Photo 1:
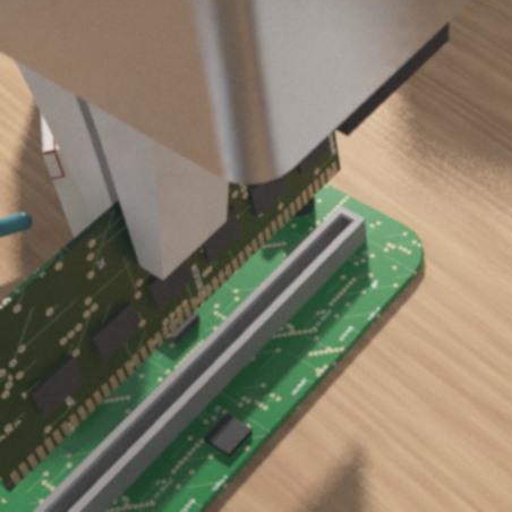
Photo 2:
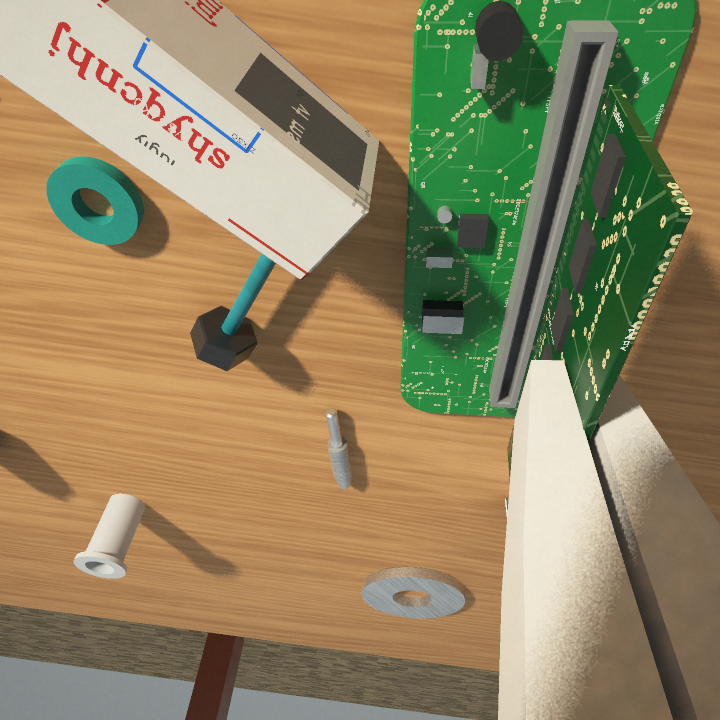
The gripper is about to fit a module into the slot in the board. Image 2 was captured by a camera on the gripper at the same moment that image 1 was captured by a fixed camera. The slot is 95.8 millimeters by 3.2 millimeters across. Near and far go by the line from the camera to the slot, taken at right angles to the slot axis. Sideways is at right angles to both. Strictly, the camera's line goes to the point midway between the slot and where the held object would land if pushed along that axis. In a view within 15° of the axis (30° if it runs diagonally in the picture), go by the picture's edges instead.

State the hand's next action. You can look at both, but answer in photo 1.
It's lined up and straight, so slide it straight in.
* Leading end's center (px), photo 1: (189, 313)
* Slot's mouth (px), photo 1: (204, 361)
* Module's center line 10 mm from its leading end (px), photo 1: (179, 280)
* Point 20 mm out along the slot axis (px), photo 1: (187, 303)
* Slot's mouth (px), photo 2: (536, 271)
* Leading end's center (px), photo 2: (547, 318)
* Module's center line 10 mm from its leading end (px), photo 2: (552, 350)
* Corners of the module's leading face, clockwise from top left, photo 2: (604, 100), (614, 100), (514, 442), (508, 442)
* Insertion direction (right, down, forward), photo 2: [0.09, -0.71, 0.70]
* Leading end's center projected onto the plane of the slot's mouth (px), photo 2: (536, 271)
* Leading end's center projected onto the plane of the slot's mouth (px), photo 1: (203, 361)
